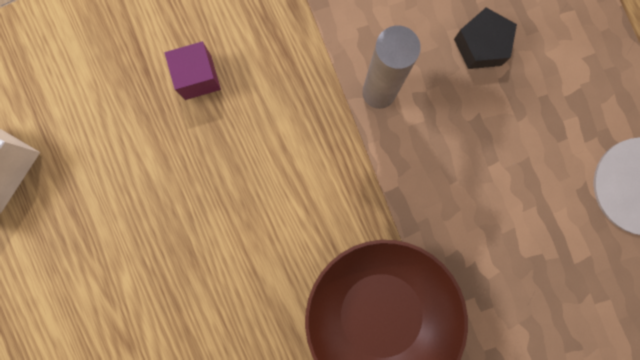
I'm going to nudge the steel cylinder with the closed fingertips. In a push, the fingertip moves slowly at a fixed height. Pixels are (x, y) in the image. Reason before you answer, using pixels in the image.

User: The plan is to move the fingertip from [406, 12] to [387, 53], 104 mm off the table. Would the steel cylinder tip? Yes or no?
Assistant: Center of mass: [387, 72]
The push is 104 mm up, and the edge of the base is 16 mm past the center of mass.
Tipping takes table friction over about 0.2, and most tables have more.
Answer: Yes
